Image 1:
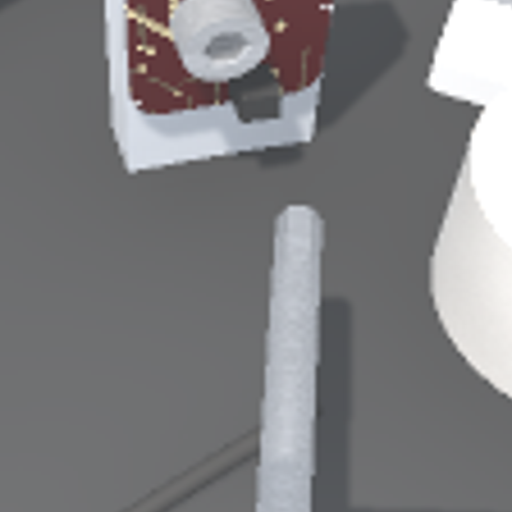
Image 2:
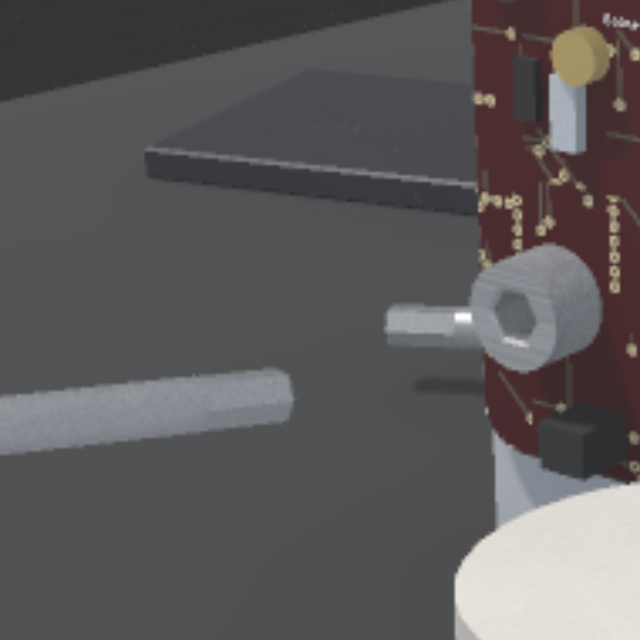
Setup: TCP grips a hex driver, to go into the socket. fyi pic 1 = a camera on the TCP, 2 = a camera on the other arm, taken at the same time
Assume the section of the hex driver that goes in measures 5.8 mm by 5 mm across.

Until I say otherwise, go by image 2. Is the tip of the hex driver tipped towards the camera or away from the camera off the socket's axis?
Towards
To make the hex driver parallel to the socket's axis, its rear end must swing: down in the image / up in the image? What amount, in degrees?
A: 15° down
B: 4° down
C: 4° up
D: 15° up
A
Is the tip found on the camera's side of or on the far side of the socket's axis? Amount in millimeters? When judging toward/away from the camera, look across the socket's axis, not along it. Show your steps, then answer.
Image 2: tip at (284, 394), socket at (512, 317)
Image 1: tip at (299, 218), socket at (226, 49)
Let g be the gap along the axis, d the offset away from image 2's camera, and s the offset downward in image 2
s ≈ -1.7 mm
In image 2 it looks 25.0 mm out along the axis: 0.71 g + 0.71 d = 25.0
In image 1 it looks 0.4 mm across the axis (right is positive): -0.98 d + 0.17 s = 0.4
Solving: g = 35.9 mm, d = -0.7 mm
So: Camera's side, 0.7 mm
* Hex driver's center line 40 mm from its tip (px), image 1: (285, 469)
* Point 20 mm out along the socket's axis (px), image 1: (264, 141)
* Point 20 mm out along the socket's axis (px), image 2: (391, 367)
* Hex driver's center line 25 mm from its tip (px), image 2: (60, 419)
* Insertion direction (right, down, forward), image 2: [0.69, -0.30, 0.66]
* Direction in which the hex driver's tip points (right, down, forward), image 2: [0.89, -0.11, 0.45]
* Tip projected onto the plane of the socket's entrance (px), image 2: (511, 301)
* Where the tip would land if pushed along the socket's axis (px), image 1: (225, 41)
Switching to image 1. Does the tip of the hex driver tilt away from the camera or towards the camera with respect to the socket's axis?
Away
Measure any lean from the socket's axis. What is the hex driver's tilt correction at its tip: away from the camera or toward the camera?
The tip needs 12° toward the camera.
